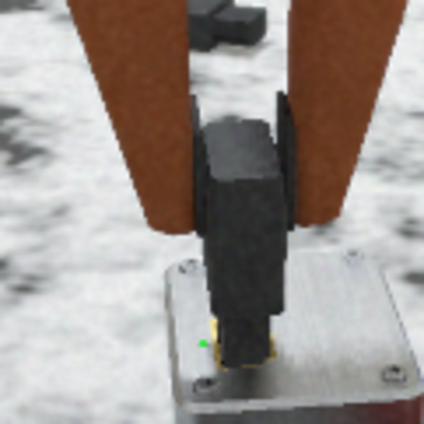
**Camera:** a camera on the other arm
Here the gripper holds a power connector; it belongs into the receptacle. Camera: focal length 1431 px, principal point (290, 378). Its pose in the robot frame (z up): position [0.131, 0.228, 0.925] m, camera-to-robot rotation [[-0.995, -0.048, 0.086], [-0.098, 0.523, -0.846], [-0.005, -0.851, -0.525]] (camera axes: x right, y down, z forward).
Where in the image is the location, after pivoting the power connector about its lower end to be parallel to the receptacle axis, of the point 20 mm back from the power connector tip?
(241, 240)
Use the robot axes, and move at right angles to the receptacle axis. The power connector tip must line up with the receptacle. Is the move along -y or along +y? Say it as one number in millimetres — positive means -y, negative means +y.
1.6
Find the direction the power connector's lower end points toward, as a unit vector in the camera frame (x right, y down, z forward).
[-0.01, 0.77, 0.63]
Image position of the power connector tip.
(244, 340)
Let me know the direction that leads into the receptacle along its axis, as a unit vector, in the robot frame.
[0.00, 0.00, -1.00]
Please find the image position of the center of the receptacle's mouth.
(243, 342)
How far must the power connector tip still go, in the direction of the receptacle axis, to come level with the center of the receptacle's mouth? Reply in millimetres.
1.2 mm
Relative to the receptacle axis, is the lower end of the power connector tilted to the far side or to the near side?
Far side
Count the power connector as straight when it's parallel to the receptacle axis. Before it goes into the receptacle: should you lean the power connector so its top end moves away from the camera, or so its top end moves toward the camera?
away
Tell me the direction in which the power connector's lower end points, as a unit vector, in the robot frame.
[0.03, -0.13, -0.99]
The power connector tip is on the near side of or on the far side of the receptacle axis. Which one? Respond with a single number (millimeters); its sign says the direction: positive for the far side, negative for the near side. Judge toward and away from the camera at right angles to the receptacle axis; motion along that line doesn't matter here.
-1.6
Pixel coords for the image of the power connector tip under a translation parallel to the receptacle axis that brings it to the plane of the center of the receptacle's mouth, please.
(244, 346)
